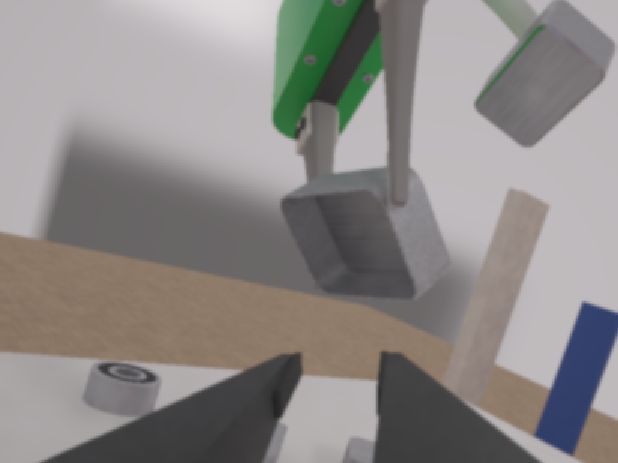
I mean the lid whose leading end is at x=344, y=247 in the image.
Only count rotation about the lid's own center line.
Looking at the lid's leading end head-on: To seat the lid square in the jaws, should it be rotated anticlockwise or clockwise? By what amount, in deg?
Anticlockwise, 28 degrees
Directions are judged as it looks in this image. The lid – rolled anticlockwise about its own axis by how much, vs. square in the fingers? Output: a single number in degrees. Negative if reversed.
-28
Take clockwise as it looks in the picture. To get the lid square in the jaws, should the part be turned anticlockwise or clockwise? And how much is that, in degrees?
Anticlockwise, 28 degrees
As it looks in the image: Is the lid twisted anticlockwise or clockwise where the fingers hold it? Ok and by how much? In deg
Clockwise, 28 degrees
